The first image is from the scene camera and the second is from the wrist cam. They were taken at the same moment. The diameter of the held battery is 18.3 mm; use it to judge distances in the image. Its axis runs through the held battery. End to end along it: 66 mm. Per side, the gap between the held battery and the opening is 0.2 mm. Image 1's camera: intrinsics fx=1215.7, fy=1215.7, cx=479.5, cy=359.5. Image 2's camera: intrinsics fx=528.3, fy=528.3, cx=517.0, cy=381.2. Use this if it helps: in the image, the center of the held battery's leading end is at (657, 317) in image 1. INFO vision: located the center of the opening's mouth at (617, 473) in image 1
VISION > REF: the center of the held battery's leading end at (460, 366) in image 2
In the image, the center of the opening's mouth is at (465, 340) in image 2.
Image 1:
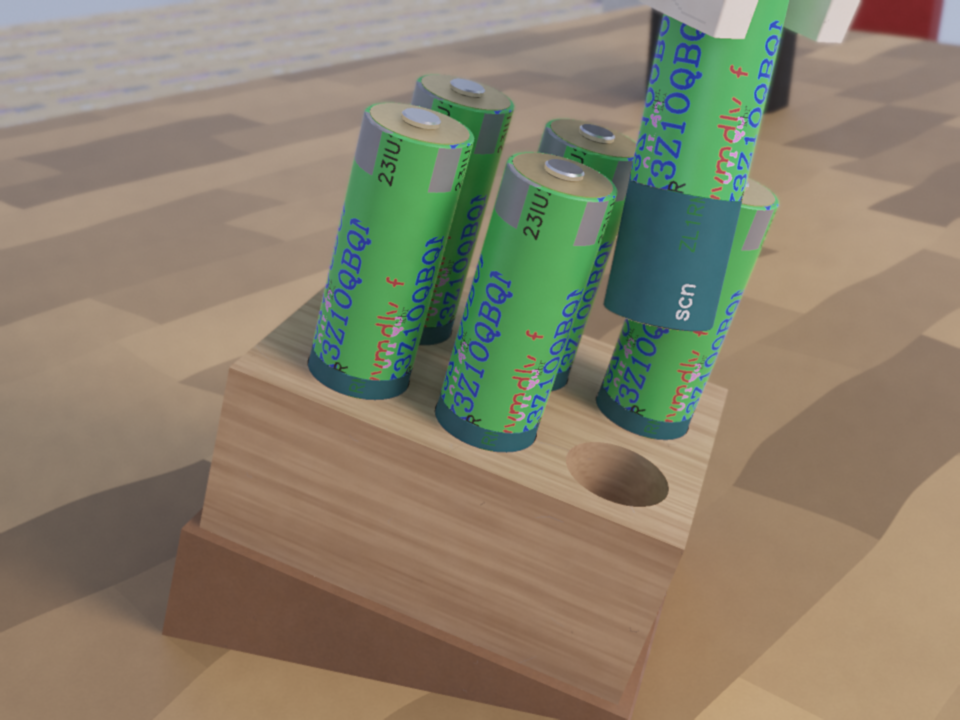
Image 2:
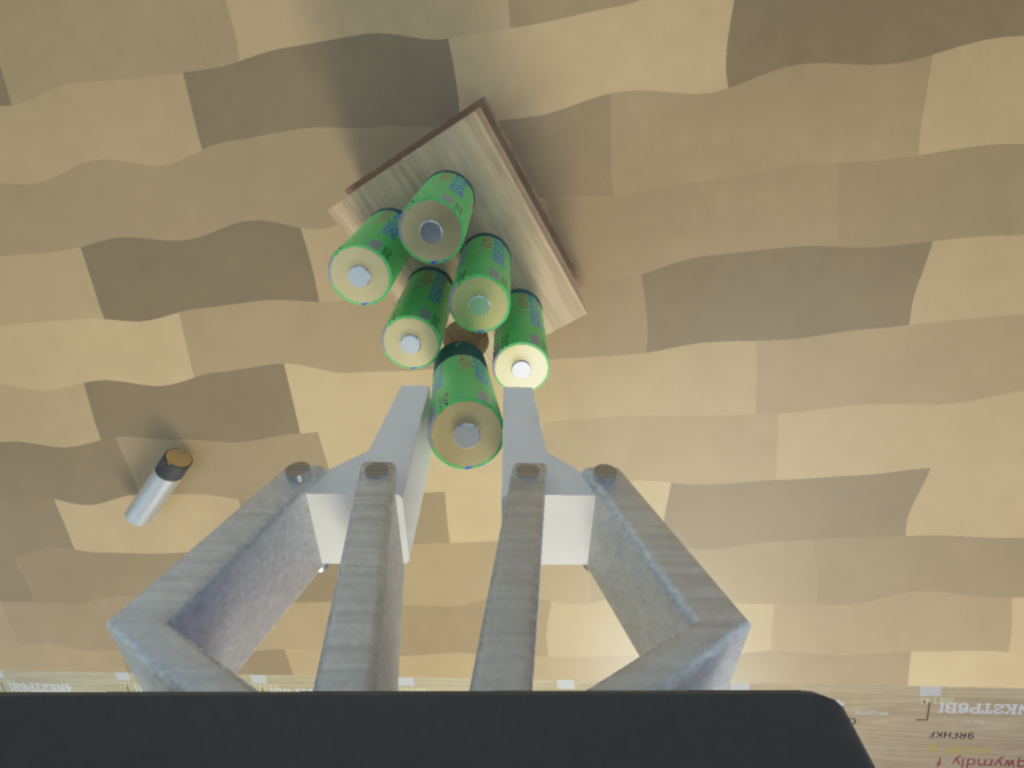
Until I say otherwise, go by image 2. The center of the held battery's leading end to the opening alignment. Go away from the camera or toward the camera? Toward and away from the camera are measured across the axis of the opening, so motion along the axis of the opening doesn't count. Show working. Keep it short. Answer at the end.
Image 2: tip at (460, 366), opening at (465, 340)
Image 1: tip at (657, 317), opening at (617, 473)
Let g be the gap along the axis, d the offset away from image 2's camera, and s the offset to the right in image 2
s ≈ -0.5 mm
In image 2 it looks 9.3 mm out along the axis: 0.43 g + 0.9 d = 9.3
In image 1 it looks 26.3 mm out along the axis: 0.86 g - 0.34 d + 0.38 s = 26.3
Solving: g = 29.3 mm, d = -3.7 mm
=> away

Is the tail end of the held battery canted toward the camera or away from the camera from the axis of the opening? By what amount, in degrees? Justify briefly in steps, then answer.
If it were straight, the held battery would be seen about 28° from end-on
It's seen about 14° from end-on
Its tail end leans 28 - 14 = 14° toward the camera, so its tip points away from the camera
=> toward, 14°

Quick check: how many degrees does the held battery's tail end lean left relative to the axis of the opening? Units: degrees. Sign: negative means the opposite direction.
-4
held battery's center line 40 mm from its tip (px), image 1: (711, 71)
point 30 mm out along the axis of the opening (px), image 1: (674, 325)
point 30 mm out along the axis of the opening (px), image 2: (459, 376)
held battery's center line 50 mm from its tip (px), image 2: (464, 413)
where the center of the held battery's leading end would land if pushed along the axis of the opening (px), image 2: (466, 332)
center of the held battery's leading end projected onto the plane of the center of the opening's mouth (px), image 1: (603, 461)
